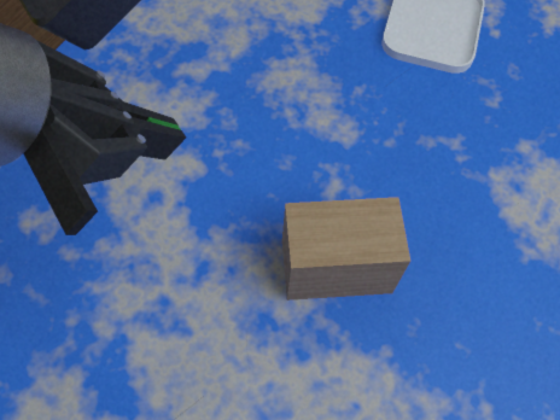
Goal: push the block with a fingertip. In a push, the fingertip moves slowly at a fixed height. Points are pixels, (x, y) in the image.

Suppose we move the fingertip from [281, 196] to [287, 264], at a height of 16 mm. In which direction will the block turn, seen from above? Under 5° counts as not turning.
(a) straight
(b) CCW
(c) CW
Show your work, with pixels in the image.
In the image, it goes mostly down.
The center of mass is at [341, 250]. Projected to the push's height, it's at [338, 259].
The push's line passes left of the center of mass.
Pushing down, left of the center of mass, turns it counterclockwise.
Answer: b
